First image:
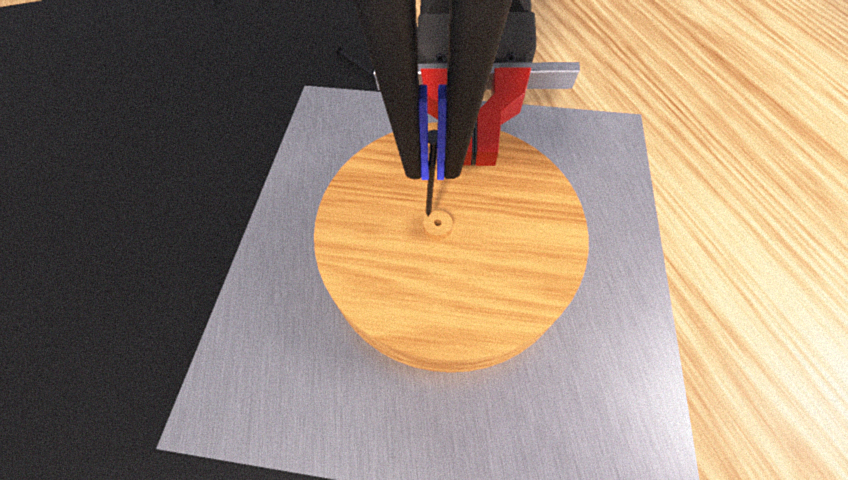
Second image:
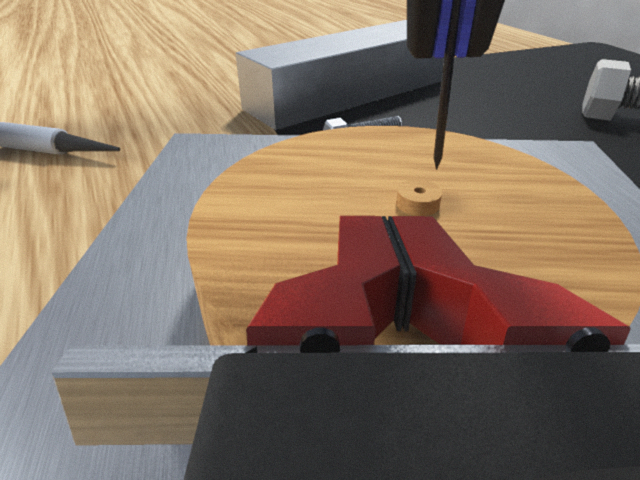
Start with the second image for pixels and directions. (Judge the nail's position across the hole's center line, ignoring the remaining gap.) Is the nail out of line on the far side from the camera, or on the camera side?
On the far side from the camera, 2 mm.
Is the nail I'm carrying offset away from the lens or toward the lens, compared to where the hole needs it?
It's offset away from the lens.
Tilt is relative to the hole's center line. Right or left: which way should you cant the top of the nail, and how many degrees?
Right, 3 degrees
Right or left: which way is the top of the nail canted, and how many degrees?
Left, 3 degrees
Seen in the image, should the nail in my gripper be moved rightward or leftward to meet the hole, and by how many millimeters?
Leftward, 4 mm
